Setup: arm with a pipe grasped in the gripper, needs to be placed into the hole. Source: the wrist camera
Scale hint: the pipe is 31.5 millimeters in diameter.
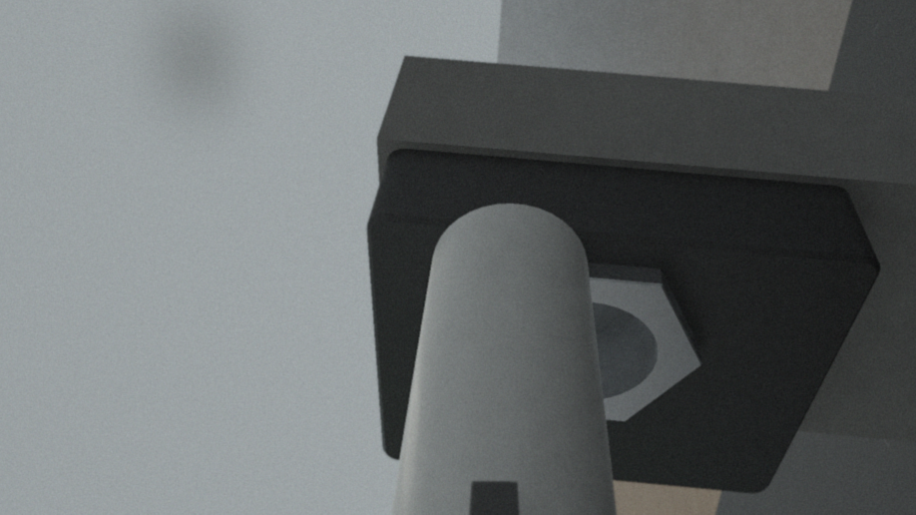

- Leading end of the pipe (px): (509, 269)
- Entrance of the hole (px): (582, 354)
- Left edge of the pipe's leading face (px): (432, 269)
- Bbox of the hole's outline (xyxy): [507, 301, 657, 400]
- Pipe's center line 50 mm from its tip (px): (505, 467)
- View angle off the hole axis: 49 degrees
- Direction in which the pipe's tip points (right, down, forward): [0.03, -0.56, 0.83]
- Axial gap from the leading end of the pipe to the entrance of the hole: 0.6 cm
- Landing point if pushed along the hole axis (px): (511, 251)
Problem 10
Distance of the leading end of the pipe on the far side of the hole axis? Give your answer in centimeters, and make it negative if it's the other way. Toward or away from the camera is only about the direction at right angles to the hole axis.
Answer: -3.2
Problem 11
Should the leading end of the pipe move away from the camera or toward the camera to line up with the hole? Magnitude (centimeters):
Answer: Away, 3.2 cm
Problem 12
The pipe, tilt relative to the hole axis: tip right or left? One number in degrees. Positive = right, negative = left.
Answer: -3
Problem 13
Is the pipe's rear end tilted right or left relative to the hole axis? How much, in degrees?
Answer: Right, 3 degrees
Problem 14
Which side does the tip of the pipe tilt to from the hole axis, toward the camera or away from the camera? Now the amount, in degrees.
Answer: Away, 7 degrees
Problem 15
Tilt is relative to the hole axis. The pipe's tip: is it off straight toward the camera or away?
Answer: Away, by 7°.
